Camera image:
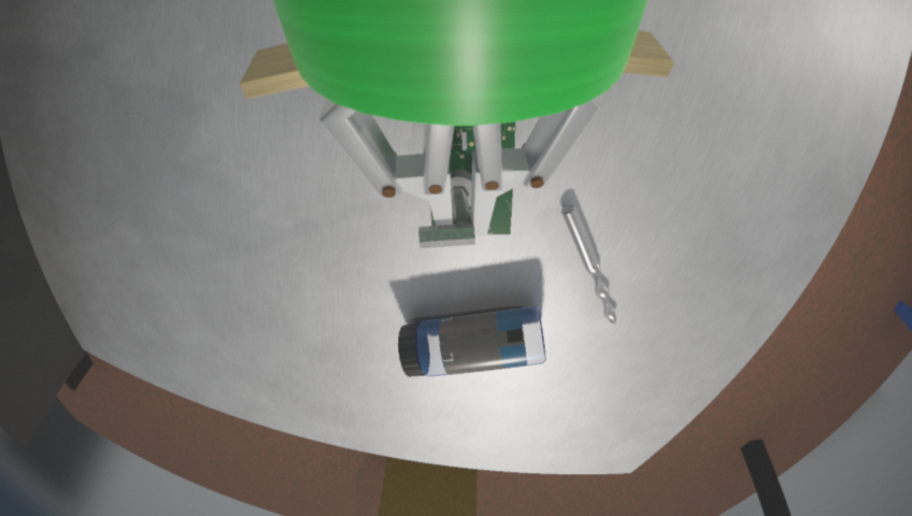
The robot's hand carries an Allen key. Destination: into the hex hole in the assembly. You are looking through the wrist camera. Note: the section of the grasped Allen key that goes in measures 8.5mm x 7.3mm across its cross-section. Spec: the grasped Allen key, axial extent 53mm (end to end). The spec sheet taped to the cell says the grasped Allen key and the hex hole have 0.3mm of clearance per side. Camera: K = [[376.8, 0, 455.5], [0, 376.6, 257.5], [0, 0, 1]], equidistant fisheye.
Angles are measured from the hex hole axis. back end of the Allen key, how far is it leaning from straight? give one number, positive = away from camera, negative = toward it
-7°

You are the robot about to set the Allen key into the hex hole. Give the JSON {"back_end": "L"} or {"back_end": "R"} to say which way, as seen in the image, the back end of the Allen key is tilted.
{"back_end": "R"}

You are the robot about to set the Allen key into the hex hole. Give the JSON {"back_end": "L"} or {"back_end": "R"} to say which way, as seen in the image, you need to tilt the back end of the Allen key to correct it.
{"back_end": "L"}

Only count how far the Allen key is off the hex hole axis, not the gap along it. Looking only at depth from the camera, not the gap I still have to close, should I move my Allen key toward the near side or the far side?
Toward the far side.
